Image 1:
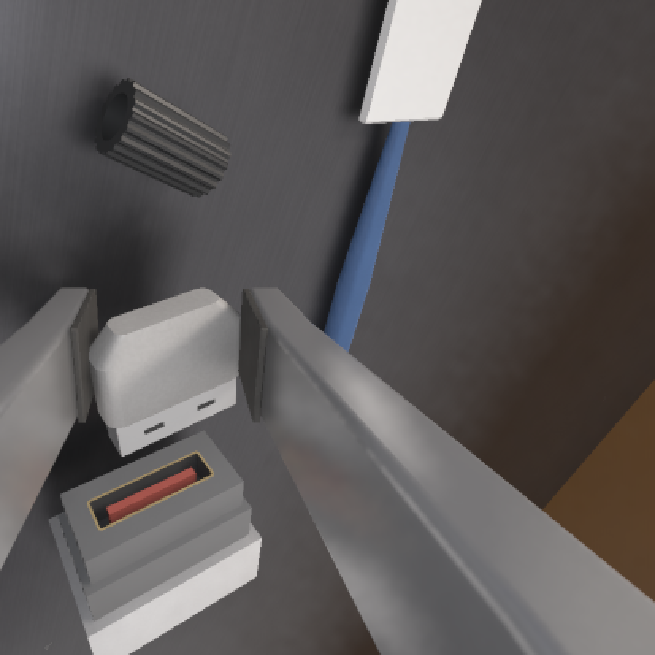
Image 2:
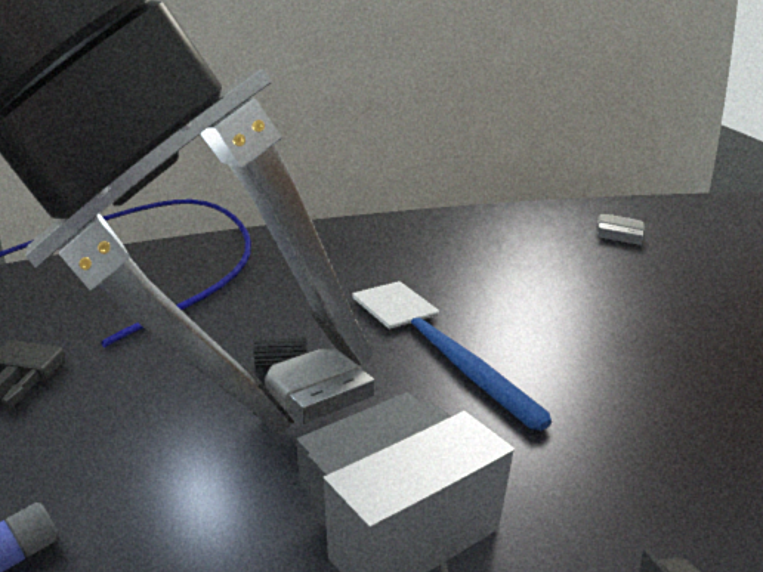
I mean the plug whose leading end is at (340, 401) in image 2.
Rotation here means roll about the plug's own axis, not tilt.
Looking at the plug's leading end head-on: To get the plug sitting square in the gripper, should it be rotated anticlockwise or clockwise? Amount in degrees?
Anticlockwise, 29 degrees
